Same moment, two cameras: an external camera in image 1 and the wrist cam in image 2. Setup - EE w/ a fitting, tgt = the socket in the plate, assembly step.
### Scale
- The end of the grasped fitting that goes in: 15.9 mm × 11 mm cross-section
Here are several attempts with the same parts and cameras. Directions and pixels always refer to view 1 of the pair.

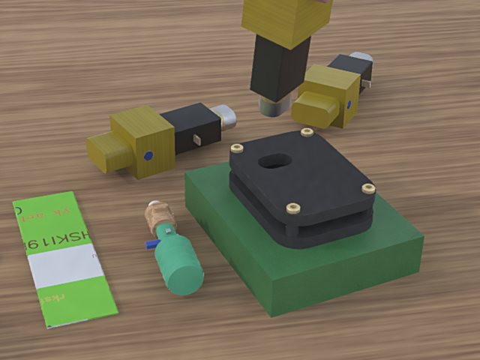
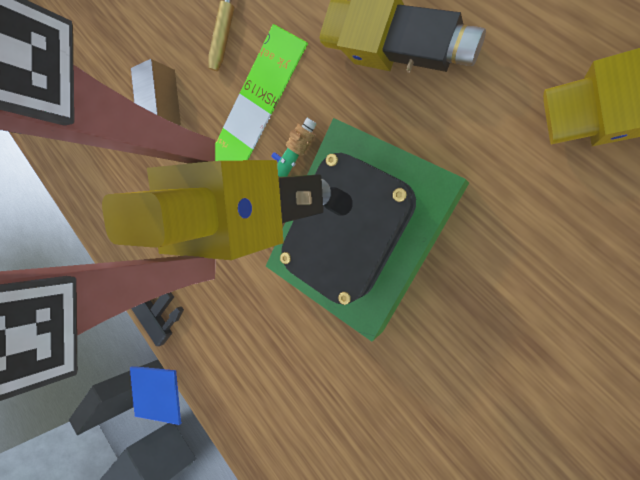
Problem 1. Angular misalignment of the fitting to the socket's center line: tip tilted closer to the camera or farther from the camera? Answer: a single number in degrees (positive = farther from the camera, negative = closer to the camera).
8

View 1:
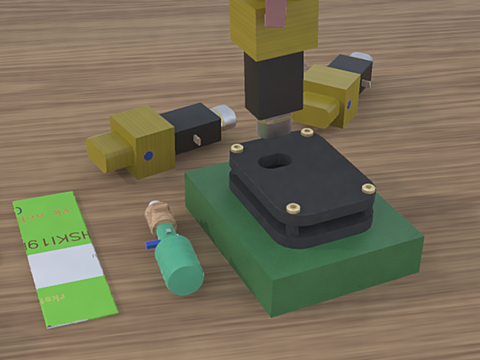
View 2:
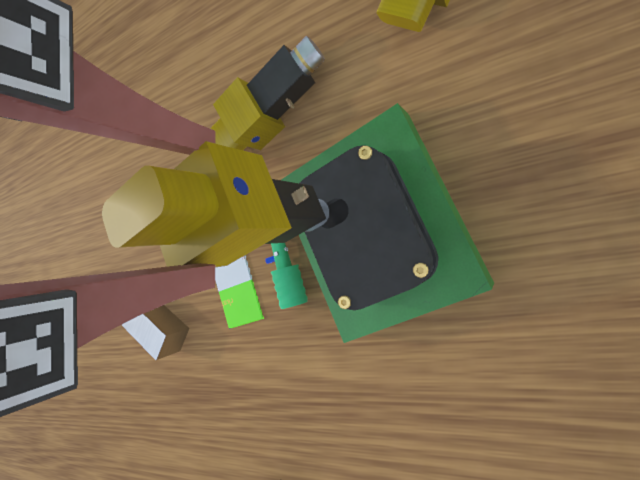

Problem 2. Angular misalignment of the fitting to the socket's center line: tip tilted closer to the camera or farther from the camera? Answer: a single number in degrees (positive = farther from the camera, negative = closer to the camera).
0

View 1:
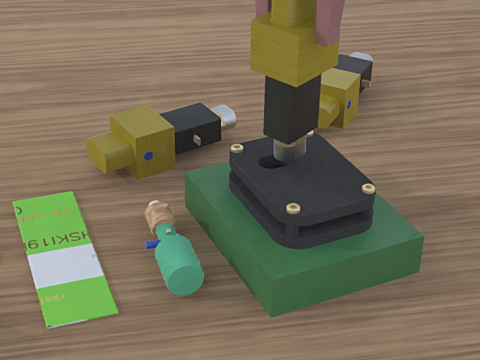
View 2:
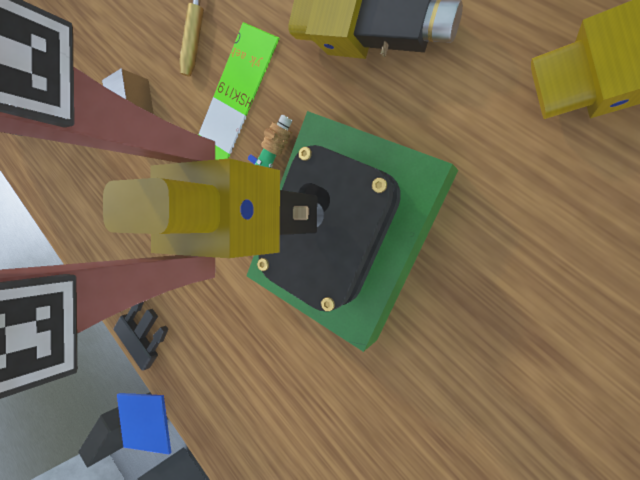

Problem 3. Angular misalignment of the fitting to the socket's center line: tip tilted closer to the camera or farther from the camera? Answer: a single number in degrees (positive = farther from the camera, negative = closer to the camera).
0

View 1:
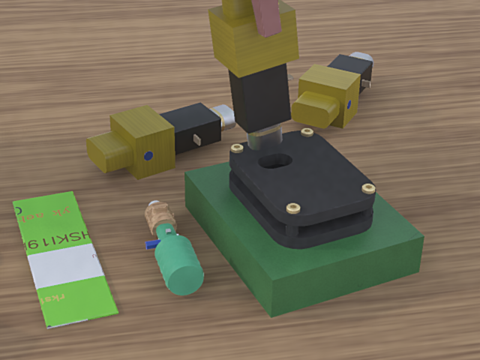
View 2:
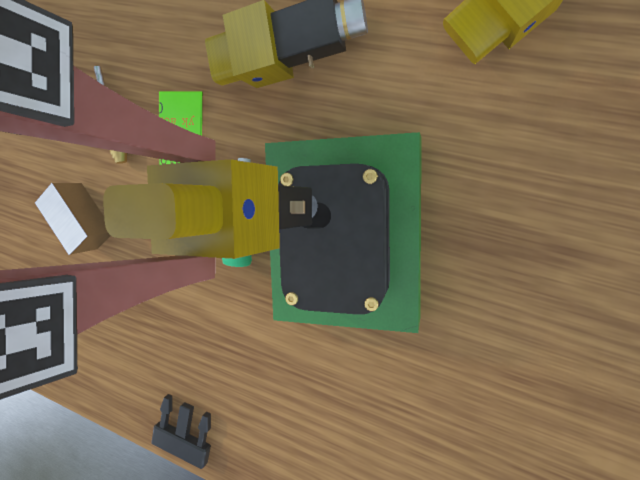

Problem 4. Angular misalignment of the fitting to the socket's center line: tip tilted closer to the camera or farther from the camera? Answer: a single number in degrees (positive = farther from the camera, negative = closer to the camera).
1
